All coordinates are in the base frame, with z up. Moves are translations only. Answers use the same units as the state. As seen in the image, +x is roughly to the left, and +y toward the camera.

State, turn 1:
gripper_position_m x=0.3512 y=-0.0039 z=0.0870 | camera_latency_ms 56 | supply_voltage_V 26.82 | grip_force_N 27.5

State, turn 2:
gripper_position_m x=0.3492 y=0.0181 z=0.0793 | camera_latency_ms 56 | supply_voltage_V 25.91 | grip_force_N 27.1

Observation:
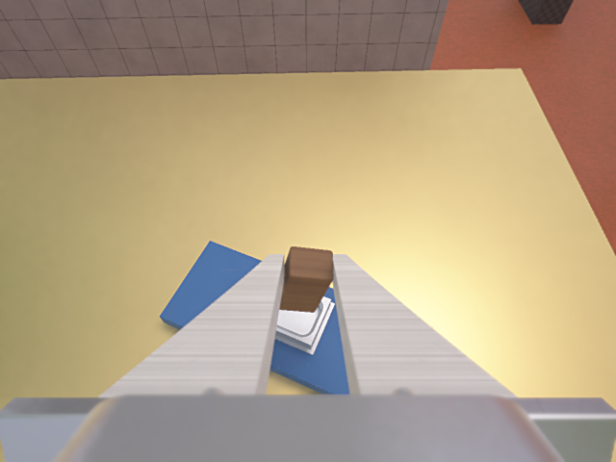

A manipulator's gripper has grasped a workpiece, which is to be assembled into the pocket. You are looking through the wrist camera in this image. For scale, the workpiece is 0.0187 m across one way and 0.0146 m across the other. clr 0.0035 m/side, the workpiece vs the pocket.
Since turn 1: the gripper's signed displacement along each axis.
x=-0.0020 y=0.0220 z=-0.0077
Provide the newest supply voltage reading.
25.91 V
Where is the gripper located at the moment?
x=0.3492 y=0.0181 z=0.0793
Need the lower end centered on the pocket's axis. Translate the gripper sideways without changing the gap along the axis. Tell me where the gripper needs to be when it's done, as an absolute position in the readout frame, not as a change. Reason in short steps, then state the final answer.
Now at x=0.3492 y=0.0181 z=0.0793
Move by x=0.0018 y=-0.0086 z=0.0000
x: 0.3492 + 0.0018 = 0.3510
y: 0.0181 - 0.0086 = 0.0095
z: 0.0793 + 0.0000 = 0.0793
So: x=0.3510 y=0.0095 z=0.0793
